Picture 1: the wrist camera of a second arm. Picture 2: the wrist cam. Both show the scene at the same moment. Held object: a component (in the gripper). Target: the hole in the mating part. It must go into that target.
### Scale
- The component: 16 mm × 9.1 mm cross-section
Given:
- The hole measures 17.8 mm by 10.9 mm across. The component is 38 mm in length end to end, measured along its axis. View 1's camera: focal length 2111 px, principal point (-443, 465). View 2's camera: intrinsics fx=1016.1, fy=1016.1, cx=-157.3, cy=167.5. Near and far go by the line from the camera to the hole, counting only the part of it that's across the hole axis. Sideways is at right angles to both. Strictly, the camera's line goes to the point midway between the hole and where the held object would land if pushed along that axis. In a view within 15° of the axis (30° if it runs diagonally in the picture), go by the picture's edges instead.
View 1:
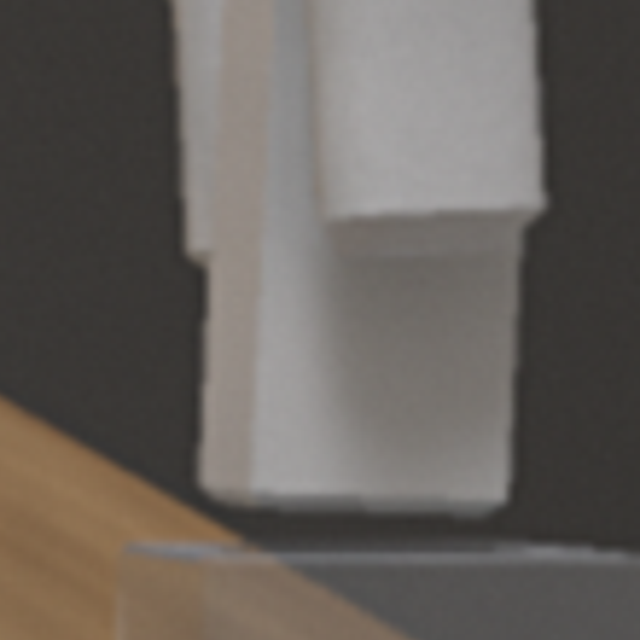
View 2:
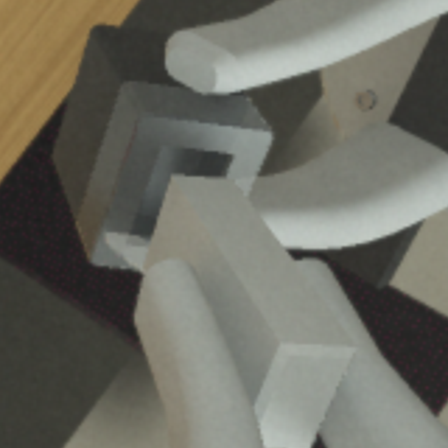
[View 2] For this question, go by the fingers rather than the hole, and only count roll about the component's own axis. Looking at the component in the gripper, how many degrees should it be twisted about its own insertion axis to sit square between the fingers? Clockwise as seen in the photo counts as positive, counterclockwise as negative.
-6.0°

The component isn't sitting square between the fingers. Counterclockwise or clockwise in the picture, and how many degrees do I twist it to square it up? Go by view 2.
Counterclockwise, 6.0°

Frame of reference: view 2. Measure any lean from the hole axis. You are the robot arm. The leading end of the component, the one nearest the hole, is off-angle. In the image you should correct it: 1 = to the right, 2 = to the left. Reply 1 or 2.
1

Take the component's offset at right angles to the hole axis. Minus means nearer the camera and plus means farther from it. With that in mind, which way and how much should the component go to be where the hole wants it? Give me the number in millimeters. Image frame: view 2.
-1.6 mm

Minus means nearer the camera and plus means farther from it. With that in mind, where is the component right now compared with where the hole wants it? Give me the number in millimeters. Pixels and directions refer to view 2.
+1.6 mm
